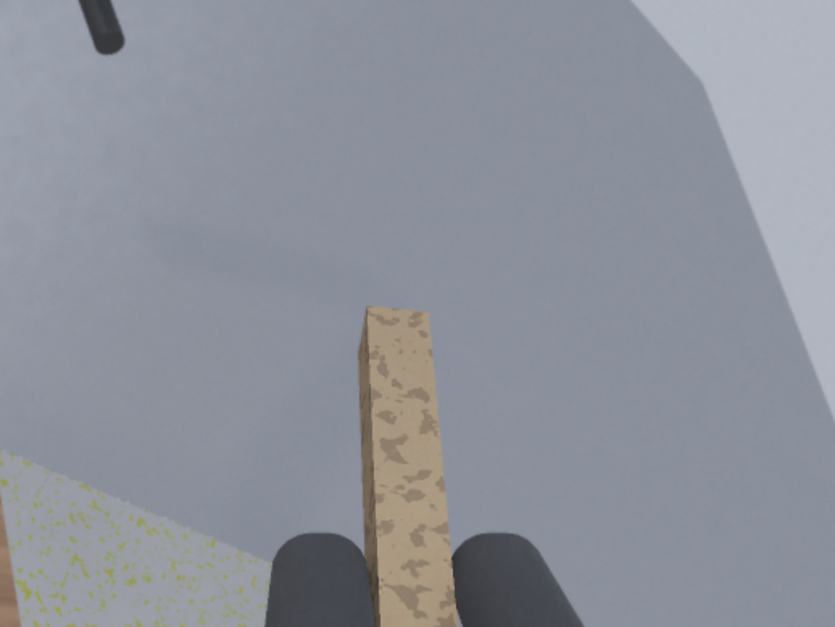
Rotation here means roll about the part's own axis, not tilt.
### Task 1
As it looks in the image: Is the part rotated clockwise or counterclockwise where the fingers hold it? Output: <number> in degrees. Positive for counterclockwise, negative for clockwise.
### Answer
-7
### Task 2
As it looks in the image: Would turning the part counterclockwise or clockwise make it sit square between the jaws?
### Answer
Counterclockwise
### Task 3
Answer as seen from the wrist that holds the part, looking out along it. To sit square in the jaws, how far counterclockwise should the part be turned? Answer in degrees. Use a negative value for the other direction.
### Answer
7
